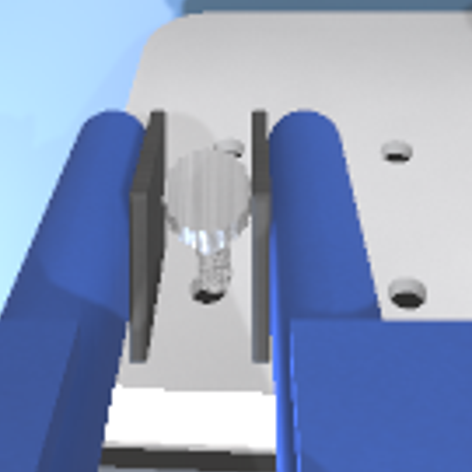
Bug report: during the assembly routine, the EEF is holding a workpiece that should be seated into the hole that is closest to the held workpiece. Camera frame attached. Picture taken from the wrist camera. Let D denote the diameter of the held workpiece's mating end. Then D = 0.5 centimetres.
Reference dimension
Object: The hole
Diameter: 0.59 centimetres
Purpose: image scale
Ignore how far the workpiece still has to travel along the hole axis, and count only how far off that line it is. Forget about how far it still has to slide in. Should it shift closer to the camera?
No
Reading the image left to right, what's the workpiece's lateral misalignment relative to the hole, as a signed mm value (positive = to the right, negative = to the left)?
+1 mm
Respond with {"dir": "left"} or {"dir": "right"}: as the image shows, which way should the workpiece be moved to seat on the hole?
{"dir": "left"}
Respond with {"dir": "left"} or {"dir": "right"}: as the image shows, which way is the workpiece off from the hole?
{"dir": "right"}
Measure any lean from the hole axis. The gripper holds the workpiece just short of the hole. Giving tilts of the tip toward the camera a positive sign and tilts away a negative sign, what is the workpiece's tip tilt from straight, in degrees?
-19°
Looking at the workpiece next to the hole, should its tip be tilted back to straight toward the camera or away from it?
Its tip should be tilted back toward the camera.
